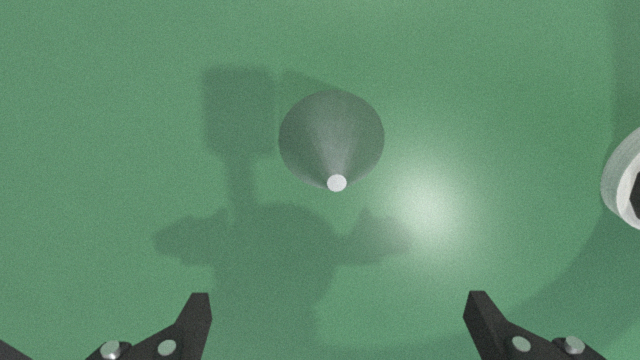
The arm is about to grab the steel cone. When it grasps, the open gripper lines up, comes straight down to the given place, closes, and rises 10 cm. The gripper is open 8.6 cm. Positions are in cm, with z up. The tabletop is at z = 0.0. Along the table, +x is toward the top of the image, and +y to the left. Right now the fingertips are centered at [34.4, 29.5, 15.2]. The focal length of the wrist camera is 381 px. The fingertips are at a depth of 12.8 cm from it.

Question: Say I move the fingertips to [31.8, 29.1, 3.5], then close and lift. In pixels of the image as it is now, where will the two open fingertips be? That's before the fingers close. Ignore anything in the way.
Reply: [263, 194] and [398, 194]

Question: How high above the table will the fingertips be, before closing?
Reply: 3.5 cm

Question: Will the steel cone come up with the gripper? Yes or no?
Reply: No

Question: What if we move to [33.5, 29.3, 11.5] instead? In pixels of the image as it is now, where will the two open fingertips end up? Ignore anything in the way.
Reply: [237, 256] and [435, 256]

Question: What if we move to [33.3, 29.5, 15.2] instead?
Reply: [214, 329] and [460, 327]

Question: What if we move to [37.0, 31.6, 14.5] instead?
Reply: [136, 232] and [406, 231]

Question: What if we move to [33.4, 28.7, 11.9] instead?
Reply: [248, 263] and [451, 262]

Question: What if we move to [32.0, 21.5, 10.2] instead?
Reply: [407, 259] and [582, 258]

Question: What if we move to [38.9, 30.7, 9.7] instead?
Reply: [196, 122] and [408, 123]

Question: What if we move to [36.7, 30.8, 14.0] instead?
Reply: [168, 230] and [426, 229]
